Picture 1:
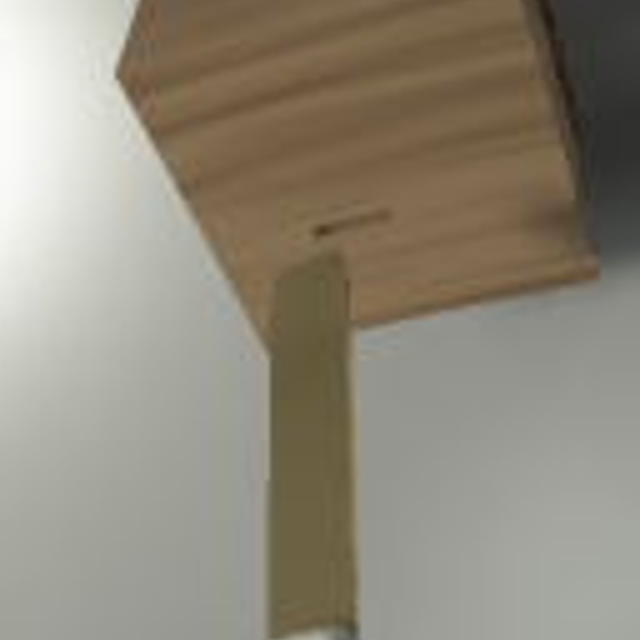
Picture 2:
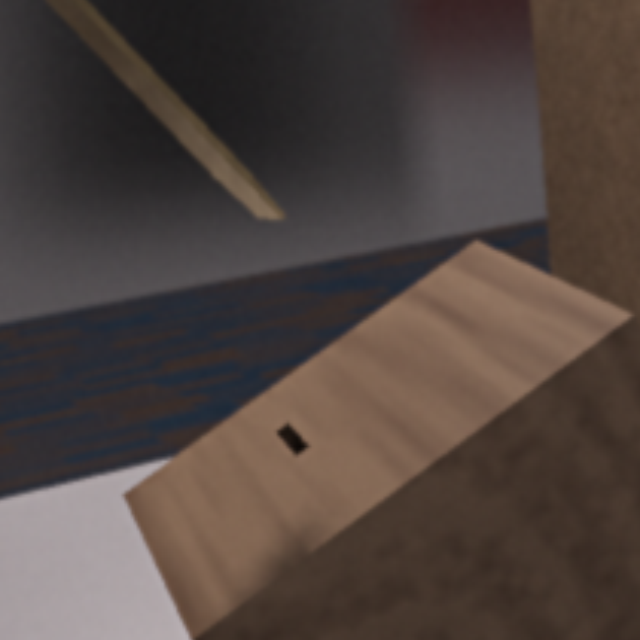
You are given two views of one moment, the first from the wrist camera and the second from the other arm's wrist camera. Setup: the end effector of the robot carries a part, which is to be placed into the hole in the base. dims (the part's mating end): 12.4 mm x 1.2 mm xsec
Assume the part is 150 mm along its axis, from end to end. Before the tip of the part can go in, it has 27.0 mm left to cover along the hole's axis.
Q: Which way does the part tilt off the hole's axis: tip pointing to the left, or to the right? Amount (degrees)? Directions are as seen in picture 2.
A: 9 deg right

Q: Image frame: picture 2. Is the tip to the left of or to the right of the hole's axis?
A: right

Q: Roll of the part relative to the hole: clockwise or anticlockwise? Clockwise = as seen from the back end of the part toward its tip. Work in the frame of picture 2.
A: anticlockwise
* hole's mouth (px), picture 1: (352, 223)
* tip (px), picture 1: (309, 260)
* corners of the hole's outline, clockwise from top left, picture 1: (312, 228), (388, 209), (392, 219), (316, 237)
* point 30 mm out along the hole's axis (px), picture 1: (346, 341)
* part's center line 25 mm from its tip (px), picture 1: (310, 395)
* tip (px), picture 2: (272, 217)
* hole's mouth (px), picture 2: (292, 439)
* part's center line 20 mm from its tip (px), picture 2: (170, 110)
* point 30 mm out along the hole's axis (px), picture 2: (169, 264)
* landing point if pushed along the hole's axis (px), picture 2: (378, 374)
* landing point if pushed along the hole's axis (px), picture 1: (318, 157)
